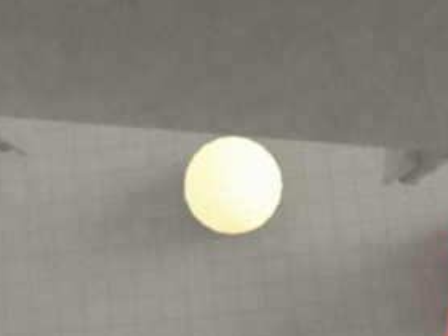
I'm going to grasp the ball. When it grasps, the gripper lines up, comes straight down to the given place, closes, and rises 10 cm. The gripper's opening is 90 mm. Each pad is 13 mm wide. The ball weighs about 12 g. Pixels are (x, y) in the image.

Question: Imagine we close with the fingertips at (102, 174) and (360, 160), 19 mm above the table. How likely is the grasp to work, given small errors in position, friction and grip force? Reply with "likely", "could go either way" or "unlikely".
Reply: likely
